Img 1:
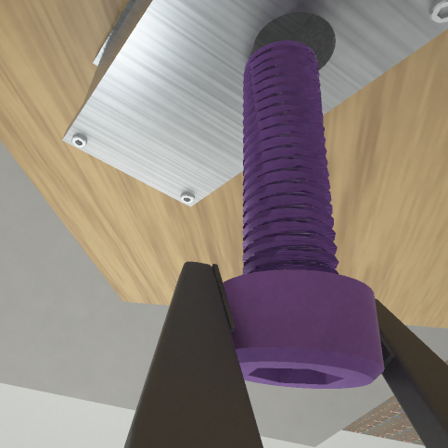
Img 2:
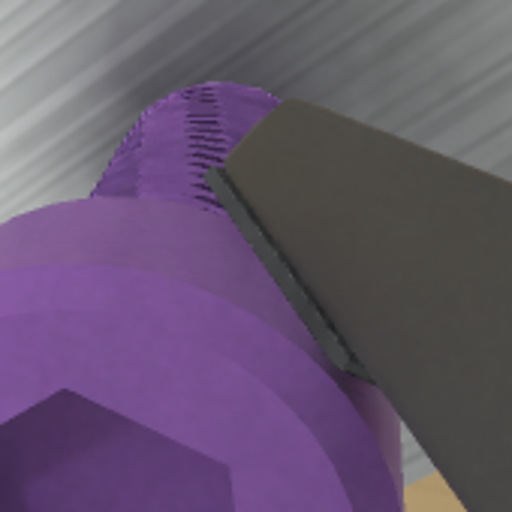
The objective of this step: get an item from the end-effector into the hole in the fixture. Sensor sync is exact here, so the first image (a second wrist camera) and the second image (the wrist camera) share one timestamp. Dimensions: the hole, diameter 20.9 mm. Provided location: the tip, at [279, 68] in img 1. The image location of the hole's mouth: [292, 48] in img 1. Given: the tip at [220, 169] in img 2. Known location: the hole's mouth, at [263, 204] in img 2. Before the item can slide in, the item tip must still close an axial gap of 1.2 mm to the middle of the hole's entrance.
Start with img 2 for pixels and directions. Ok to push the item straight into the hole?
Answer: Not yet. Swing the item's tail end 6° right and 3° up in the image, pivoting on its tip. Move the item 4.6 mm right and 3.6 mm down in the image. Then slide it straight in.
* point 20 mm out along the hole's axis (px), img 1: [291, 99]
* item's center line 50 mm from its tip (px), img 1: [286, 225]
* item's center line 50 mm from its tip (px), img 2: [161, 332]
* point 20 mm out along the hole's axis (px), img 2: [275, 251]
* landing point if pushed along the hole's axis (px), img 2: [220, 167]
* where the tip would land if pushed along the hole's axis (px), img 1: [279, 65]

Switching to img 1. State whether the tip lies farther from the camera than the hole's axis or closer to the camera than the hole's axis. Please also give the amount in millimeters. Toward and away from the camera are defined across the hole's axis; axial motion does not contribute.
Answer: farther, 4.9 mm
